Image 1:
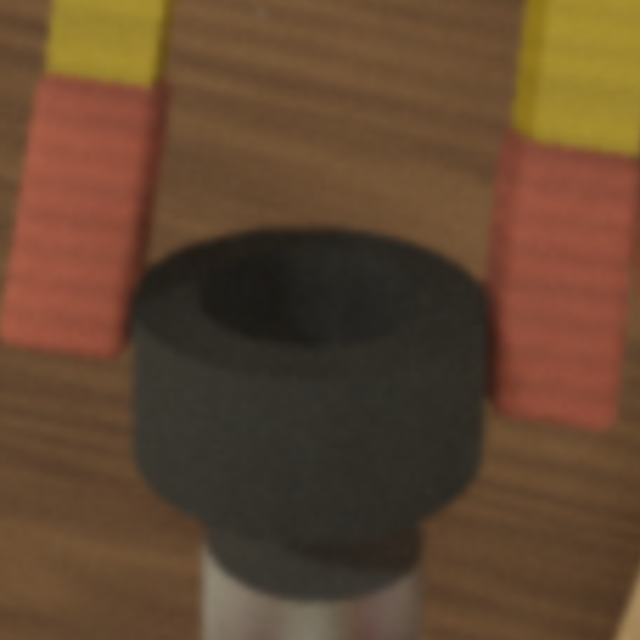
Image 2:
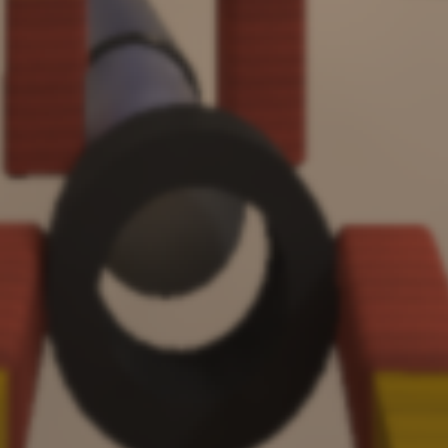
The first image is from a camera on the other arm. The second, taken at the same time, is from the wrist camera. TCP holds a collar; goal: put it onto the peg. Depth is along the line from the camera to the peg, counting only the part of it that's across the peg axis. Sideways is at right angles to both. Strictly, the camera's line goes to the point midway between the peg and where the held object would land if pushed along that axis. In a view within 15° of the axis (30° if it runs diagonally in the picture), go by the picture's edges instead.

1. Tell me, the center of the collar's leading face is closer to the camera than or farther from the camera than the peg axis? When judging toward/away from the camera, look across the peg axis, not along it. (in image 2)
farther

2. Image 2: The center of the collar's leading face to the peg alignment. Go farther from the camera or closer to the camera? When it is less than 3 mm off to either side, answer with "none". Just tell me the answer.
none

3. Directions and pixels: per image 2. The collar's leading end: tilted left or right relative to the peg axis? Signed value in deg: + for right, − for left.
0
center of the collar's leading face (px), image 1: [307, 442]
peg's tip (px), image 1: [315, 534]
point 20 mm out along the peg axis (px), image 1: [320, 210]
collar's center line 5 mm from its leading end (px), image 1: [308, 362]
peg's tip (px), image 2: [167, 209]
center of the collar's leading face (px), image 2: [181, 249]
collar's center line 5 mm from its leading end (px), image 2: [188, 271]
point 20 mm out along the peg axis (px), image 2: [197, 299]
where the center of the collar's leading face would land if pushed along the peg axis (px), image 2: [174, 229]
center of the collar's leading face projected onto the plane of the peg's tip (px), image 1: [306, 519]

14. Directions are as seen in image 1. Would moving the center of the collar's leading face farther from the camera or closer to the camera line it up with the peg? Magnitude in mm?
closer, 1.5 mm

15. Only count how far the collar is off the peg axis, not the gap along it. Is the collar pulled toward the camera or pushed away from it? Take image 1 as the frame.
pushed
